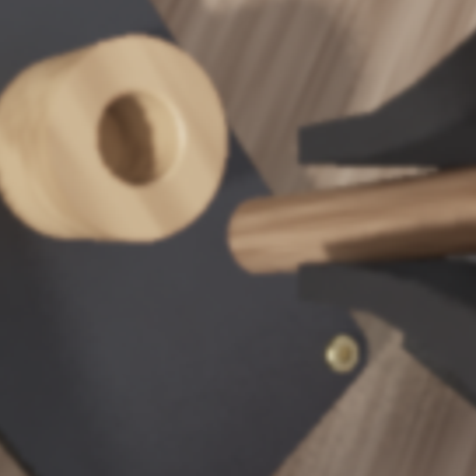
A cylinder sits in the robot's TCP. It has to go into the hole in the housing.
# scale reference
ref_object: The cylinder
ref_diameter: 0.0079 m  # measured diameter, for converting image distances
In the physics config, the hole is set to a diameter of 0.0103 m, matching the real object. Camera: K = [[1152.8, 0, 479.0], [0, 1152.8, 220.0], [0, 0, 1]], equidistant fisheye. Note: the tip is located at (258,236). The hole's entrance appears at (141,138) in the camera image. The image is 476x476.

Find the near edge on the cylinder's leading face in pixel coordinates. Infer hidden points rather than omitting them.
(229,238)
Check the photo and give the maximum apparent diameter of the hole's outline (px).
94 px
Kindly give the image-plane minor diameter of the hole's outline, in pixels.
81 px
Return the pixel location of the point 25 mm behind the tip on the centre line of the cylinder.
(434,215)
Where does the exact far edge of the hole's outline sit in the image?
(181,137)
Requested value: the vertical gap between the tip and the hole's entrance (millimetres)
11 mm
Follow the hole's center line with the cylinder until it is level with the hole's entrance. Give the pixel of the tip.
(206,235)
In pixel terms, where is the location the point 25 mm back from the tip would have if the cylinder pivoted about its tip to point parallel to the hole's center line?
(416,239)
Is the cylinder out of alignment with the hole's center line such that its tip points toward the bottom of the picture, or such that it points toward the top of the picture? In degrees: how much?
down, 5°
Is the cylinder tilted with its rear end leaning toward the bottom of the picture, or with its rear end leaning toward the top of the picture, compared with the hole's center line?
up
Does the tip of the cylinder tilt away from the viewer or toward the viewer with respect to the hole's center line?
toward
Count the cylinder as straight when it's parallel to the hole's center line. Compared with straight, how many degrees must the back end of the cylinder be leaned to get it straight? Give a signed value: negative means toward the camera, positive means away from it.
-5°
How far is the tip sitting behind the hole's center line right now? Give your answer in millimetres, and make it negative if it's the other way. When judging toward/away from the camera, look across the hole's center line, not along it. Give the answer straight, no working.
+8
